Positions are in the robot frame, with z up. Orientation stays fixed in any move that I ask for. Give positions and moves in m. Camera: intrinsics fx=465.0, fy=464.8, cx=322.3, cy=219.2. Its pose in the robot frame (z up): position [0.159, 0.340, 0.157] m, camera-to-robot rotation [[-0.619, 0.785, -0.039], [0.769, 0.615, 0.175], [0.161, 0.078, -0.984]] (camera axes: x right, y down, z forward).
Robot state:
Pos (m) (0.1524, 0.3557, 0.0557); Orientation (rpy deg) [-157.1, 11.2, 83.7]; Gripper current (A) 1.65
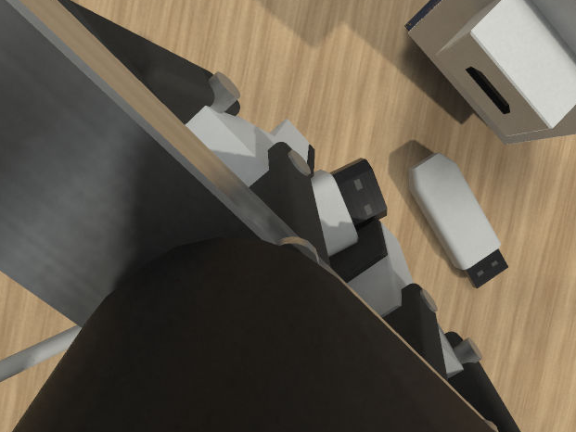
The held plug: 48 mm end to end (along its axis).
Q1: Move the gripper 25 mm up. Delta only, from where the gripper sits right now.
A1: (0.0000, 0.0000, 0.0250)
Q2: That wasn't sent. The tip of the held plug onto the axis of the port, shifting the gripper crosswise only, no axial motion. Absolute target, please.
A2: (0.1528, 0.3592, 0.0537)
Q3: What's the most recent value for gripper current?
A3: 1.65 A
